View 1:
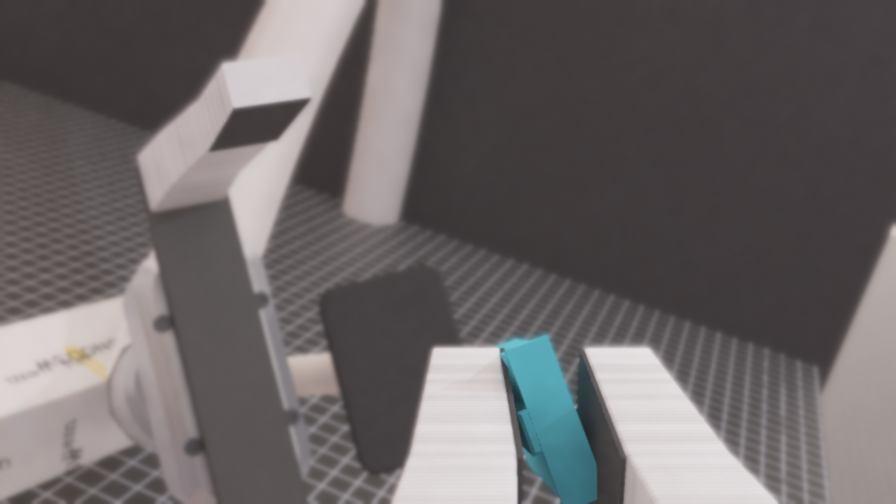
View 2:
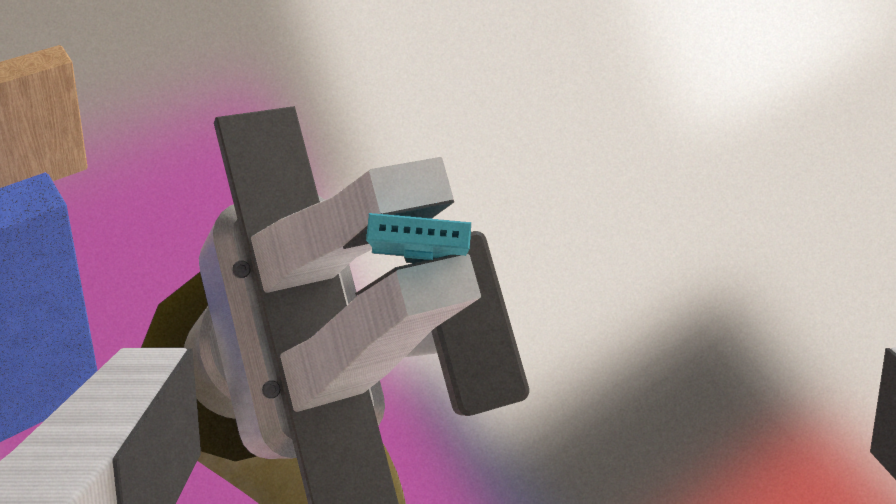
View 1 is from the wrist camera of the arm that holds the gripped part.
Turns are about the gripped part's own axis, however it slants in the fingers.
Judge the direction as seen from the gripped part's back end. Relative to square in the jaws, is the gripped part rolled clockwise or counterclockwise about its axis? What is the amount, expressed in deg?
20° counterclockwise
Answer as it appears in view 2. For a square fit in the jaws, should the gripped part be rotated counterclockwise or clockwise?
counterclockwise
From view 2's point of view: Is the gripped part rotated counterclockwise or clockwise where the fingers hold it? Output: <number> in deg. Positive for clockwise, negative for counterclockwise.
20
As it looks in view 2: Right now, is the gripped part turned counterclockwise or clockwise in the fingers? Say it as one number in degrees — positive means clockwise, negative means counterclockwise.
20
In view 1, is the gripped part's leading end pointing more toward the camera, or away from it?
away
